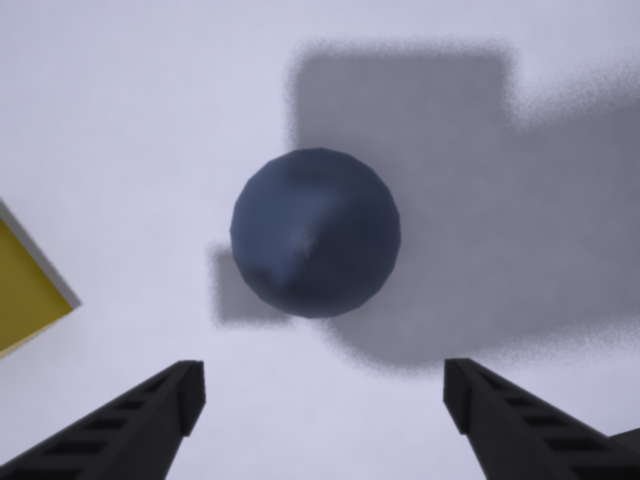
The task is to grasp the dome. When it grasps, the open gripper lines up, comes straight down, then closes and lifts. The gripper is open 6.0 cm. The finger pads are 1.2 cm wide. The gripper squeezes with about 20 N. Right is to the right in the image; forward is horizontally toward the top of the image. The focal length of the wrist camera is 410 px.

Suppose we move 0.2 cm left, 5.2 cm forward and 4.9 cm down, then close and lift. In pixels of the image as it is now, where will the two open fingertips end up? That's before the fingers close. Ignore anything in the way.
(232, 171) and (404, 169)

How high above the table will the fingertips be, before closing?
0.5 cm

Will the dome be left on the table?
Yes
